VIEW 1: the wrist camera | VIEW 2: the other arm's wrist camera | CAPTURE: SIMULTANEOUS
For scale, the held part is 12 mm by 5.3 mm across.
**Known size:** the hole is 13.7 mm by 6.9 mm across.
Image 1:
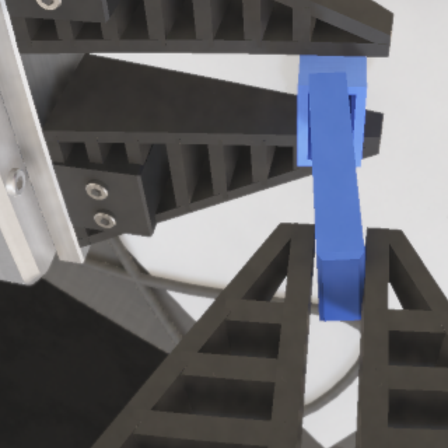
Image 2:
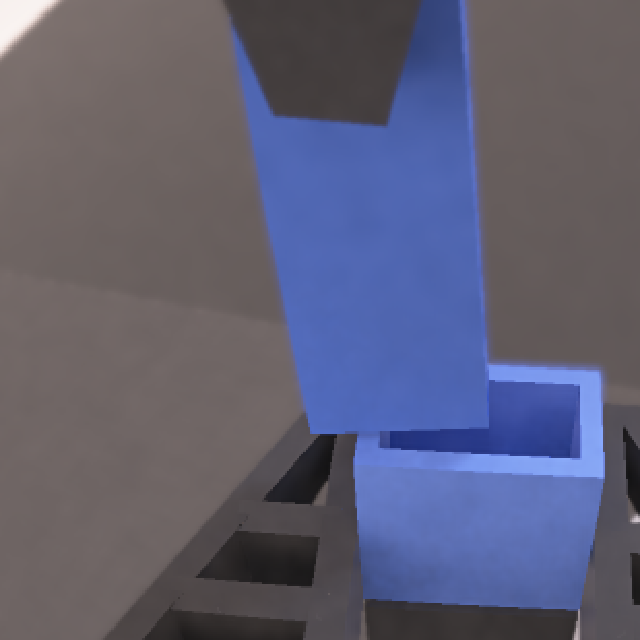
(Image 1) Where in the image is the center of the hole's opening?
(330, 128)
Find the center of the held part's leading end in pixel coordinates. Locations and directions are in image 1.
(327, 104)
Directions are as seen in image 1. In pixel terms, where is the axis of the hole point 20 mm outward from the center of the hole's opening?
(328, 232)
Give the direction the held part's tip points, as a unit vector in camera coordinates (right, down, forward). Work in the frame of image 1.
[-0.07, -0.67, 0.74]
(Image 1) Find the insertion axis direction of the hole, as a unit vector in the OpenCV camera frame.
[-0.01, -0.73, 0.68]
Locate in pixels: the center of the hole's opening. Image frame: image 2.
(481, 415)
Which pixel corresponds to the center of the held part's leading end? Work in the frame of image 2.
(402, 410)
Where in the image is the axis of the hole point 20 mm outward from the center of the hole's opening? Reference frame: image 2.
(494, 183)
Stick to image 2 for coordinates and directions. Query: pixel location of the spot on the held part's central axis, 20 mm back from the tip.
(369, 162)
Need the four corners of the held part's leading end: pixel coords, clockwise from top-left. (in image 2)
(327, 392), (480, 387), (480, 428), (321, 433)
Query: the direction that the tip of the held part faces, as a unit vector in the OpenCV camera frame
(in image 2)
[0.04, 0.77, 0.63]
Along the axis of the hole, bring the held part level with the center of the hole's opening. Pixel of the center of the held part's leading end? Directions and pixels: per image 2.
(402, 417)
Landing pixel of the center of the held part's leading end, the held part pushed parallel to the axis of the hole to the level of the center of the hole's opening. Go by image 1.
(327, 101)
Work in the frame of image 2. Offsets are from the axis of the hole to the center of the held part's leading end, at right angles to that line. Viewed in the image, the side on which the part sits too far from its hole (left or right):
Left
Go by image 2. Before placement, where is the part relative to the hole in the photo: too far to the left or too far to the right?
It's too far to the left.
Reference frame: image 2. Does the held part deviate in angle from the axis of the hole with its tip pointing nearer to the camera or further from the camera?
Nearer
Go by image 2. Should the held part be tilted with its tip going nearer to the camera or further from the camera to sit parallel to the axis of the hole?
Further
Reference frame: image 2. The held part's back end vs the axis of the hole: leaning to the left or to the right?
Left
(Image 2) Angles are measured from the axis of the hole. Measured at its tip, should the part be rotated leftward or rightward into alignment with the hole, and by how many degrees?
Leftward, 5°
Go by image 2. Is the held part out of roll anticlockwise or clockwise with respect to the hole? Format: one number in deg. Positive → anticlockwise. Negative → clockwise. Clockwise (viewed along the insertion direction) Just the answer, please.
2
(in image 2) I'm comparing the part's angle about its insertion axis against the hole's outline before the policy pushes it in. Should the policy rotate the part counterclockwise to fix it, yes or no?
No.
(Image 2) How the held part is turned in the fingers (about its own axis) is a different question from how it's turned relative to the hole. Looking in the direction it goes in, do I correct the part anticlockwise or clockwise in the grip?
clockwise
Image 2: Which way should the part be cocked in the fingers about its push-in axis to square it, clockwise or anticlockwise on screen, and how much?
clockwise, 3°
